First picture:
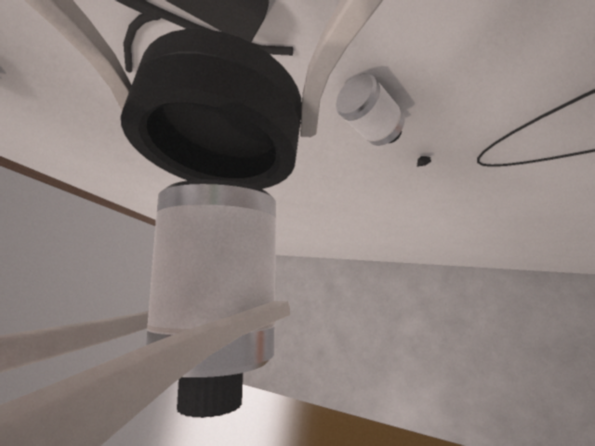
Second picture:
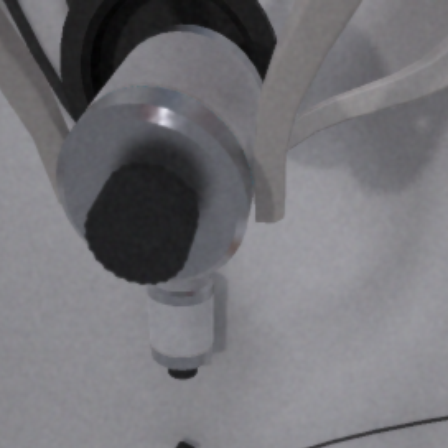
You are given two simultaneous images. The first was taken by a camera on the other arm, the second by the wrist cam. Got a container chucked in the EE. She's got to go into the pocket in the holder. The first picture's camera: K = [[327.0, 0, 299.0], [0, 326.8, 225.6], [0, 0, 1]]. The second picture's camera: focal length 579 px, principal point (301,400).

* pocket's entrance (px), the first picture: (212,151)
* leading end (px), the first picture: (219,195)
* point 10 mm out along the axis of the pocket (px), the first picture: (206,175)
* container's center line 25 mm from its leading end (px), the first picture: (216,272)
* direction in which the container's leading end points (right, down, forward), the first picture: [0.00, -0.98, 0.18]
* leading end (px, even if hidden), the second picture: (196,106)
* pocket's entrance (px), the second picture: (173,86)
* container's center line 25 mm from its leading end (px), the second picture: (177,148)
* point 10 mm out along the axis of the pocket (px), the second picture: (167,91)
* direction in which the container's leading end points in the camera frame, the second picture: [0.04, -0.73, 0.68]
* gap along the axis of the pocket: 20 mm
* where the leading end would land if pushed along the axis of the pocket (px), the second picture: (205,95)
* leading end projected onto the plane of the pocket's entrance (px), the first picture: (230,145)

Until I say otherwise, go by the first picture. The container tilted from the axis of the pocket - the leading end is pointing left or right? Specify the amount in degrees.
9° left

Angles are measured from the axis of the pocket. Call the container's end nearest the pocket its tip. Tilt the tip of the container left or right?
Right

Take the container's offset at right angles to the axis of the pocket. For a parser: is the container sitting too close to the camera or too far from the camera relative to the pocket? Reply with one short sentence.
It is too close to the camera.

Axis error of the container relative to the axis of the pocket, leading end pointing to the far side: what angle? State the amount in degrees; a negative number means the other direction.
-8

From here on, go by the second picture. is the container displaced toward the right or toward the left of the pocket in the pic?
toward the right

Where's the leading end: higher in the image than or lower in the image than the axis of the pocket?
lower
